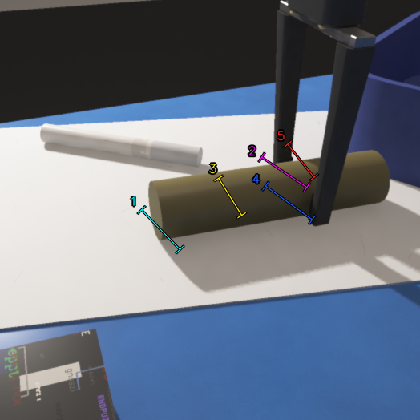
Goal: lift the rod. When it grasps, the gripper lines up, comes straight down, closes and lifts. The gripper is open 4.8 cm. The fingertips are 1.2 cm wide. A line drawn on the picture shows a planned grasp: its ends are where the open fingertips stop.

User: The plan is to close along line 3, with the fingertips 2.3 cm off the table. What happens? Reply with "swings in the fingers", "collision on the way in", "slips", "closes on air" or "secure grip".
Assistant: secure grip
